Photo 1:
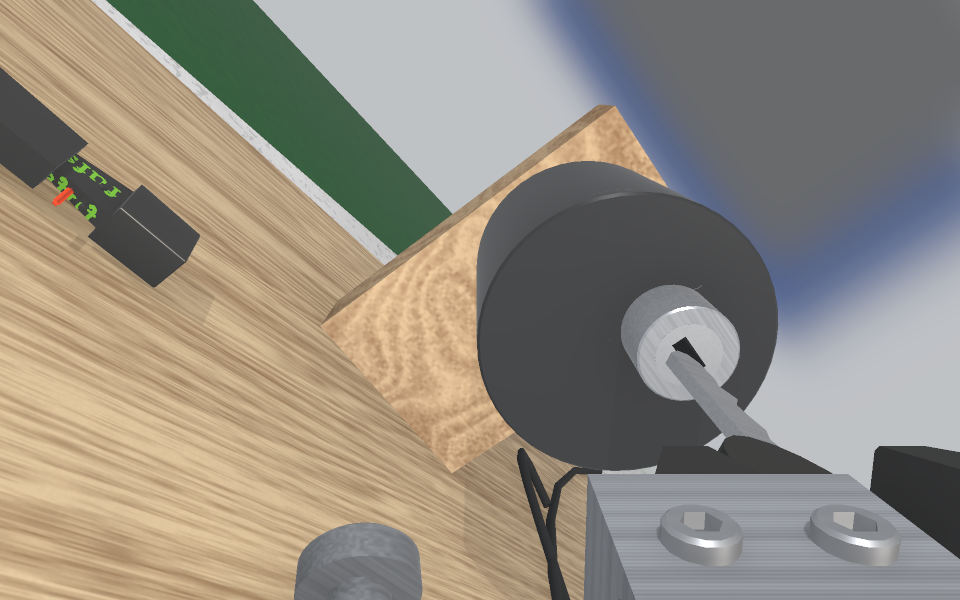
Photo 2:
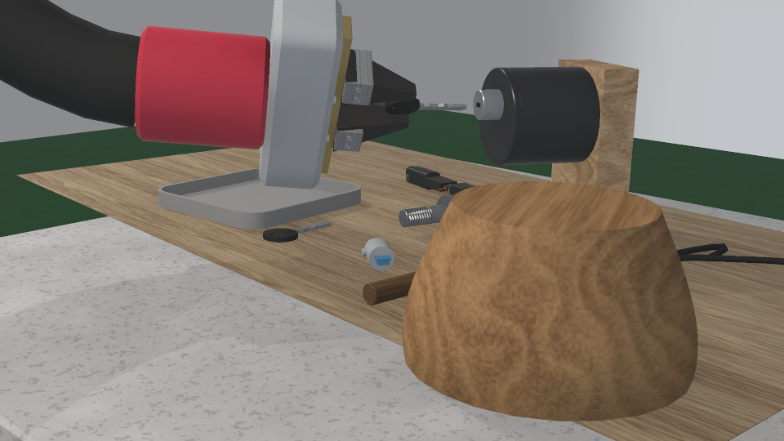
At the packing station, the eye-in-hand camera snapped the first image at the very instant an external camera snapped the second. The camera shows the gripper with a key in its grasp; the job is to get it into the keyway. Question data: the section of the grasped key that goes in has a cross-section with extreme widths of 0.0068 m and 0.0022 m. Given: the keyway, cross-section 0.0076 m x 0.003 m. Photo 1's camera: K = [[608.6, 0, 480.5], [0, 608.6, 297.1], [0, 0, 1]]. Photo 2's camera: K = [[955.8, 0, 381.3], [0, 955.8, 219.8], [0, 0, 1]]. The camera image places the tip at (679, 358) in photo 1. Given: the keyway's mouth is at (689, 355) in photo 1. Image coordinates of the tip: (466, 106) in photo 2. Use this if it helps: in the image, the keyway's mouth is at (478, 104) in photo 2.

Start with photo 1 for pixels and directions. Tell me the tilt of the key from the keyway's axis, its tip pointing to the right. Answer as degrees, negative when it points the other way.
-1
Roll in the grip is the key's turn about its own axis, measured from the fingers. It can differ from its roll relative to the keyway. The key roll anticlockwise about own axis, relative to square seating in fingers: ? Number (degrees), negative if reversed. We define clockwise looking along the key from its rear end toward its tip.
-22
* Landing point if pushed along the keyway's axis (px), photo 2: (475, 106)
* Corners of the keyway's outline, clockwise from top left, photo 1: (671, 345), (685, 336), (705, 365), (692, 374)
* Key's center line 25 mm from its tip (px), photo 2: (429, 106)
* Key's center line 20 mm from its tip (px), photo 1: (726, 410)
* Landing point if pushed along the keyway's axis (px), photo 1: (668, 343)
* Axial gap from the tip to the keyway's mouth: 7 mm
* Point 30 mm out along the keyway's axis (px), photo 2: (434, 105)
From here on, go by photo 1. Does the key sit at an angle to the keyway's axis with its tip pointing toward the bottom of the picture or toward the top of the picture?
Down
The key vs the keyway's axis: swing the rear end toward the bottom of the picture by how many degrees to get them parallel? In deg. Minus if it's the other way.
2
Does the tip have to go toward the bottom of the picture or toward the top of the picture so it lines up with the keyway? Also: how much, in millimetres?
3 mm down
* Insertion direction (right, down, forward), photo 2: [0.96, -0.05, 0.26]
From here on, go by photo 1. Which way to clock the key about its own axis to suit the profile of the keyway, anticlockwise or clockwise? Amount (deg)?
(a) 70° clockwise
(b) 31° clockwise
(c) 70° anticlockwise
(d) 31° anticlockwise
b
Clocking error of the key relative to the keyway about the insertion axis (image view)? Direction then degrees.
CCW 31 deg
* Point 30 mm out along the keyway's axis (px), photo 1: (759, 441)
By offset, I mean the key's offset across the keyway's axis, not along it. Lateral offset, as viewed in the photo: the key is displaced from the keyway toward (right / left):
Left
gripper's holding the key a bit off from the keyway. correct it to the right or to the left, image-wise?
to the right
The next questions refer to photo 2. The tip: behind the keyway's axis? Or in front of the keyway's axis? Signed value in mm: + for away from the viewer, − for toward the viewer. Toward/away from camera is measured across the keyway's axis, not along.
5
